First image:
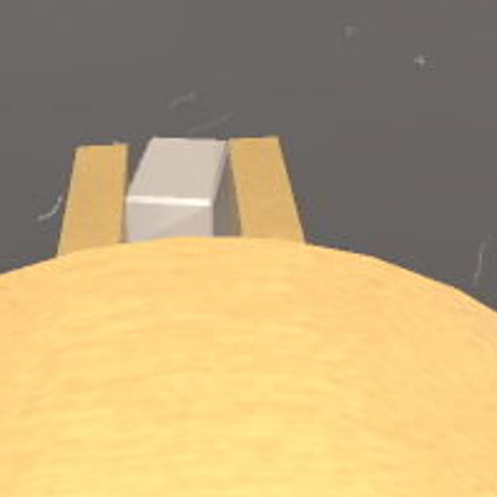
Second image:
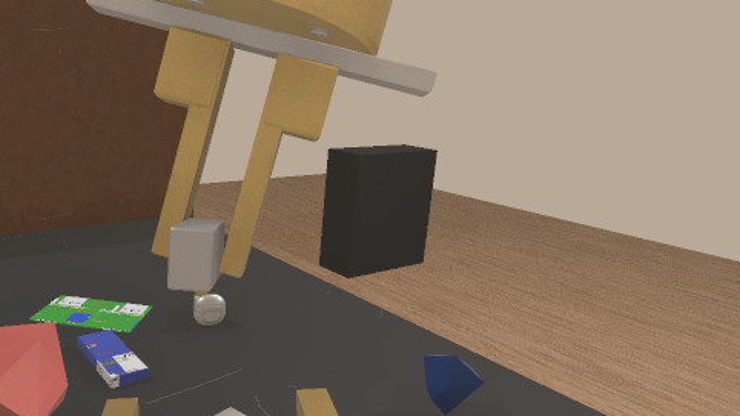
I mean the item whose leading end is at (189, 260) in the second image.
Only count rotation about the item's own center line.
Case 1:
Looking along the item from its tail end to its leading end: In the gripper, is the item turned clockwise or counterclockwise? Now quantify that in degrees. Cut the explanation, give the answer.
clockwise, 12°
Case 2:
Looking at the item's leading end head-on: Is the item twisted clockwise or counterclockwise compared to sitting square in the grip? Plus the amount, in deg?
counterclockwise, 12°
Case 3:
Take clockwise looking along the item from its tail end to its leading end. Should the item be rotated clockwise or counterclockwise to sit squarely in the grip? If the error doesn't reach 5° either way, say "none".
counterclockwise
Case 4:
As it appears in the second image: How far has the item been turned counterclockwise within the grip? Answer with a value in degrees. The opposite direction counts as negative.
12
